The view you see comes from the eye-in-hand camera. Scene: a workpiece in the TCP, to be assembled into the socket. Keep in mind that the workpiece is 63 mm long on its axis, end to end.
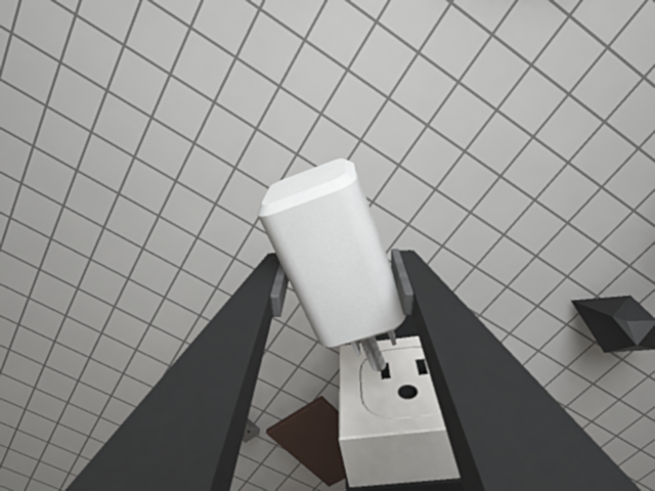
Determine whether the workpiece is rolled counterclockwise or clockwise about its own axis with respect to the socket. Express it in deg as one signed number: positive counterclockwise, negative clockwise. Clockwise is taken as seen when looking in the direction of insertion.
1

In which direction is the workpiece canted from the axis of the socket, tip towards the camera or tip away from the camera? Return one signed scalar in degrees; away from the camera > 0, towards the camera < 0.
1

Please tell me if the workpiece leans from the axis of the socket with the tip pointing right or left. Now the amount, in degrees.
right, 11°
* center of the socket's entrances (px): (405,379)
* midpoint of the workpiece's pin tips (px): (377,355)
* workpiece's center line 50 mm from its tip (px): (322,223)
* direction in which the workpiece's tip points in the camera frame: [0.36, 0.85, 0.38]
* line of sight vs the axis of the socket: 47°
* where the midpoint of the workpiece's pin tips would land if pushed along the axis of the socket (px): (381,380)
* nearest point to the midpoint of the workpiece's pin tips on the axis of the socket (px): (402,353)
